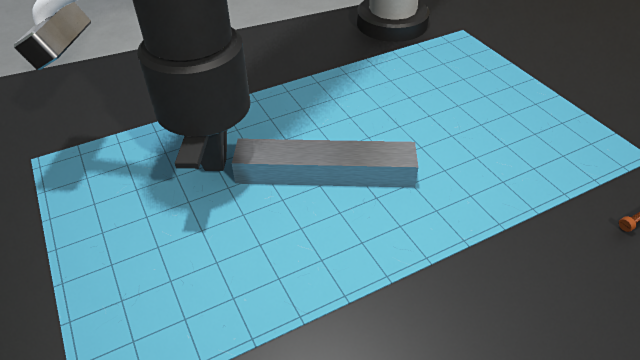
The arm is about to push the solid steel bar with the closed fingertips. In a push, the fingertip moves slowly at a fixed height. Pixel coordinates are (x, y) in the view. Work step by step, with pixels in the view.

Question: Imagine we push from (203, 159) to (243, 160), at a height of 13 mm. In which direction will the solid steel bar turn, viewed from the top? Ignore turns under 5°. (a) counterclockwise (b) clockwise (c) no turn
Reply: Center of mass: (325, 162)
The line of the push goes through the center of mass.
That leaves almost no lever to turn it.
Answer: c
